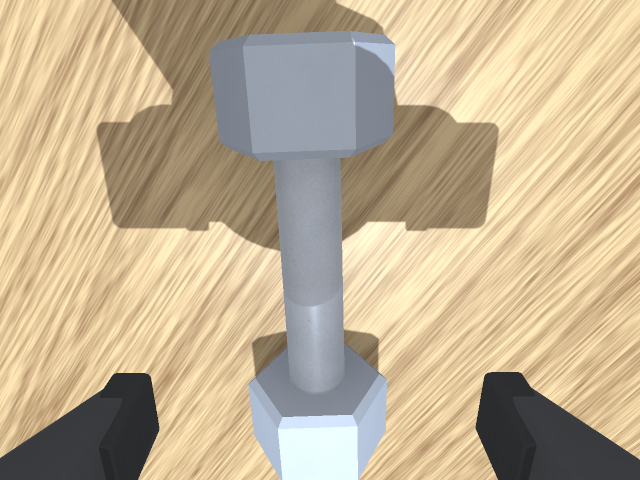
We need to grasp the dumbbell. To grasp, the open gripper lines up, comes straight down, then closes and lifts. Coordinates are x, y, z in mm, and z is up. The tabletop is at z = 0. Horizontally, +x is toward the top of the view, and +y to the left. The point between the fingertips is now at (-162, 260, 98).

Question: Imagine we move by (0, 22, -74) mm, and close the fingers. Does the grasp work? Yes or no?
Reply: Yes

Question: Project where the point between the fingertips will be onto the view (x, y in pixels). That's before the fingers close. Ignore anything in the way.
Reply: (261, 270)

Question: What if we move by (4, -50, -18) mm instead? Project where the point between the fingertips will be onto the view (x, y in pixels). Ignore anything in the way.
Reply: (494, 345)

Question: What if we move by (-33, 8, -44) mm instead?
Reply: (294, 389)
